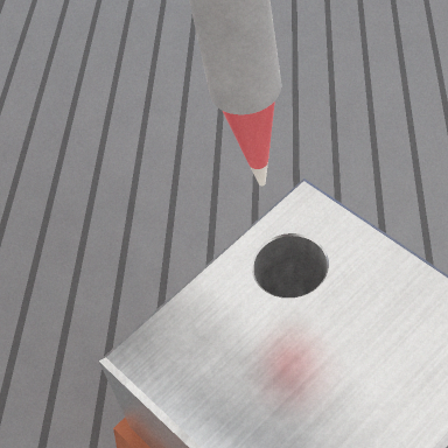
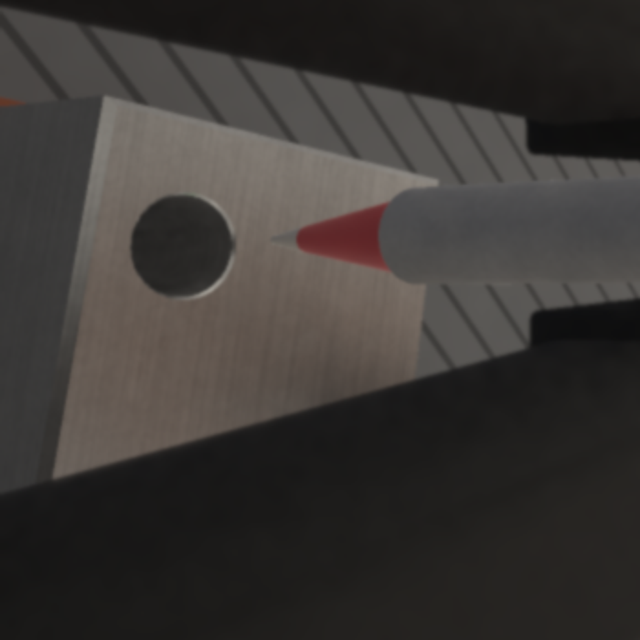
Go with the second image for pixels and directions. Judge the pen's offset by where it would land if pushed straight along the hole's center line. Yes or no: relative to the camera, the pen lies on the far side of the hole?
No
